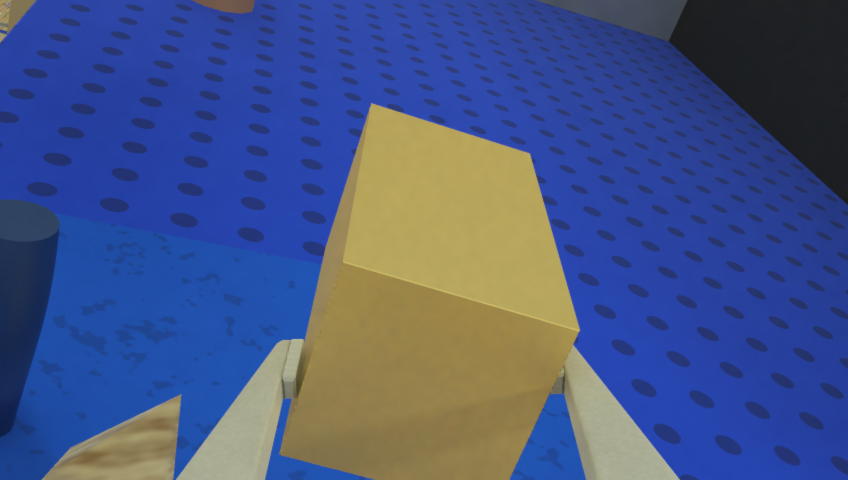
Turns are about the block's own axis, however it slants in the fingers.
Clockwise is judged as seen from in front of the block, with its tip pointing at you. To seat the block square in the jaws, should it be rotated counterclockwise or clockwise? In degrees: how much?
Clockwise, 19°

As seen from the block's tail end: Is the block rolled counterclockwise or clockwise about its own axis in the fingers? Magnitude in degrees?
Clockwise, 19°

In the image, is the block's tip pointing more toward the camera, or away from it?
Away
